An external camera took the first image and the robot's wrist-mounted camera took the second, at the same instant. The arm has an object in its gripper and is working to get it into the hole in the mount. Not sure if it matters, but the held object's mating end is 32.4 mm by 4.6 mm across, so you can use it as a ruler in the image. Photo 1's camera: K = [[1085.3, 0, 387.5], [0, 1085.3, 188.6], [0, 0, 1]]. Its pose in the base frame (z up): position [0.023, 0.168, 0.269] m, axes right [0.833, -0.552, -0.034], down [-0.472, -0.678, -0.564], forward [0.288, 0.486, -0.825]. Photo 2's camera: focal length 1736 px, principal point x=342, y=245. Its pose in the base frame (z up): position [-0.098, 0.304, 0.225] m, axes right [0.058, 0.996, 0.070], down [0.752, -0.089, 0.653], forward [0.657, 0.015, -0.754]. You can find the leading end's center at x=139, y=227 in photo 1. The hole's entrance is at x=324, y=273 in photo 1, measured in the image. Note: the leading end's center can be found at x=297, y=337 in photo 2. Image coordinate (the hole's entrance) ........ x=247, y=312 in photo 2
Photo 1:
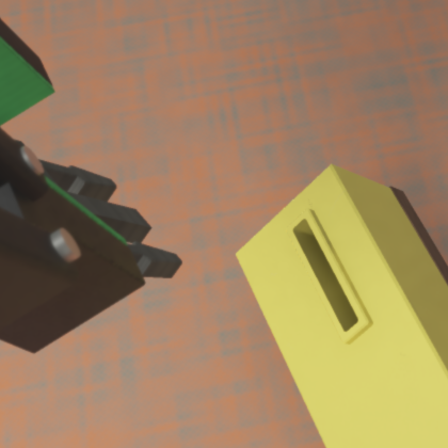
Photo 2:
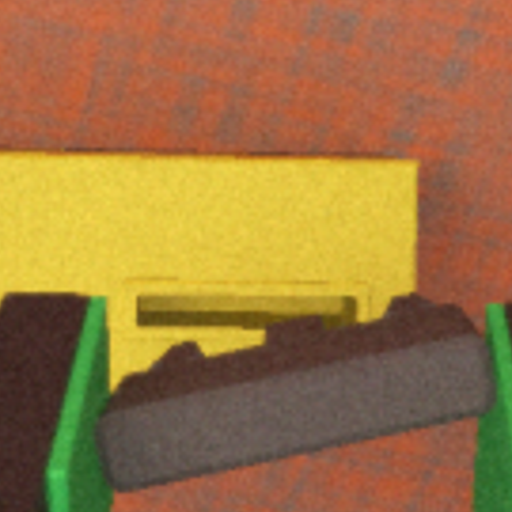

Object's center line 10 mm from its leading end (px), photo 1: x=104, y=219
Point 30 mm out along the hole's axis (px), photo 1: x=242, y=251
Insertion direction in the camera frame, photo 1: [0.56, 0.23, 0.79]
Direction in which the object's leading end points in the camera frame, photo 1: [0.50, 0.19, 0.84]
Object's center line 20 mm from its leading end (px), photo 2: x=296, y=367
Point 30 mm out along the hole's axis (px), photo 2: x=259, y=338
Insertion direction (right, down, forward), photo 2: [-0.10, -0.08, 0.99]
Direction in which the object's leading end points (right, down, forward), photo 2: [-0.02, -0.11, 0.99]
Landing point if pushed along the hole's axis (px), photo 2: x=267, y=287
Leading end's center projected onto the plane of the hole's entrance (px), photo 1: x=309, y=273

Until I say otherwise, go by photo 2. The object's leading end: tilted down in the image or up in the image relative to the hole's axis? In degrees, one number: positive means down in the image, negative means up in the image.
-1.7

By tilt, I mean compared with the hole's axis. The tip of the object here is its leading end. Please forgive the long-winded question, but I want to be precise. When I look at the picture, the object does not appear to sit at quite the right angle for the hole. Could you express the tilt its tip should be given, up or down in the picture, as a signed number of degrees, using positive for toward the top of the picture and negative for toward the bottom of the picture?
-1.7°

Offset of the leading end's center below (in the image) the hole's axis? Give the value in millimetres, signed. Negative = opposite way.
-3.5

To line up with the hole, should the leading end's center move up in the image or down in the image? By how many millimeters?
3.5 mm down

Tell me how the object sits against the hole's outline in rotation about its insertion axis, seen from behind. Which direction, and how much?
Counterclockwise, 13.6 degrees

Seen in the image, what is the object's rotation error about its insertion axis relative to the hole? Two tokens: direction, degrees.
anticlockwise 13.6

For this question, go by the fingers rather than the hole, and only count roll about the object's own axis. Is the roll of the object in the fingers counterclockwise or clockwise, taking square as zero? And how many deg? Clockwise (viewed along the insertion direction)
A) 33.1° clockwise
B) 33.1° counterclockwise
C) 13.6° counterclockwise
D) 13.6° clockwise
C

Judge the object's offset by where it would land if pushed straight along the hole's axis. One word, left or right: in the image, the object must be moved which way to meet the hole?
left

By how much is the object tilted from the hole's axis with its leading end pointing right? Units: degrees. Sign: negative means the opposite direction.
4.6

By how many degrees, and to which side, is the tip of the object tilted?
4.6° to the right
